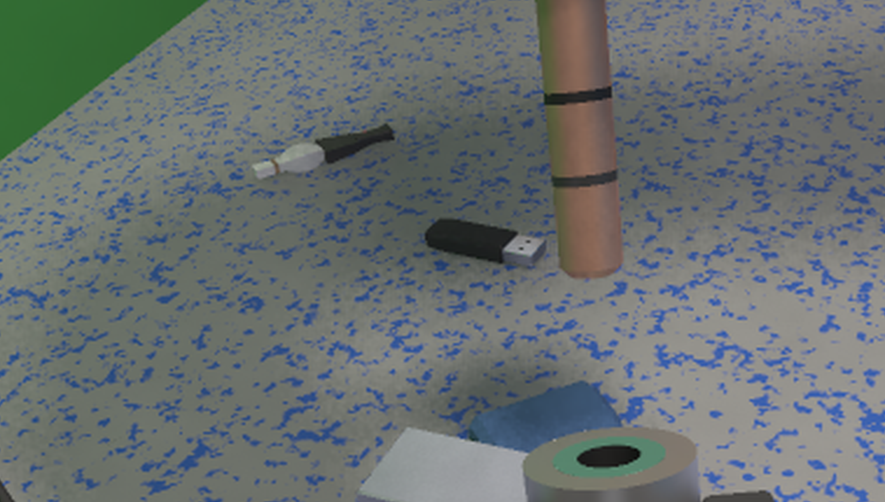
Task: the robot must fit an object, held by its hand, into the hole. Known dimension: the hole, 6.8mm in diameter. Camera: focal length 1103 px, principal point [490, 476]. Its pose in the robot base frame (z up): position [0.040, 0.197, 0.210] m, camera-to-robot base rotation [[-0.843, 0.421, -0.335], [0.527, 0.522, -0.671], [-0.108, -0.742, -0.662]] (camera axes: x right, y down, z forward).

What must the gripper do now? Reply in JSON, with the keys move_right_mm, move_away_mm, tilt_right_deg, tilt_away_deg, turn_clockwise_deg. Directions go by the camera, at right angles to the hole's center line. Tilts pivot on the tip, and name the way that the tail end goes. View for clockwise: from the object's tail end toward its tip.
{"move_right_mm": -0.1, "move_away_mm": -1.3, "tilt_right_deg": -1, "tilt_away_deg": 2, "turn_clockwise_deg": 0}
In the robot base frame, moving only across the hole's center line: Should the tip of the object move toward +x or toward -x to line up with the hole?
+x
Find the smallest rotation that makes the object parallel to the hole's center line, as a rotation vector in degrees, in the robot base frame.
[2, 0, 0]
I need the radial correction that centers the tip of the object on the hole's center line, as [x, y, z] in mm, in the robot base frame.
[0.7, 1.0, 0.4]
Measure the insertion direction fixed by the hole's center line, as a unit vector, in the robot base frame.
[0.16, 0.31, -0.94]
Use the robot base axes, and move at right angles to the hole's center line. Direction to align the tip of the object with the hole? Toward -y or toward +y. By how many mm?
1.0 mm +y
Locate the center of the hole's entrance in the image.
[608, 456]
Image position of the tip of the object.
[592, 273]
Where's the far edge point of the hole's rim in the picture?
[607, 445]
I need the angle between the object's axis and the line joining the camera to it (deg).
77
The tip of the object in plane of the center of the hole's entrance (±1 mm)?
No
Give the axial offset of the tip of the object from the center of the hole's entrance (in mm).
19.0
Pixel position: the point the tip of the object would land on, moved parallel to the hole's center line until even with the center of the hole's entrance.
[609, 452]
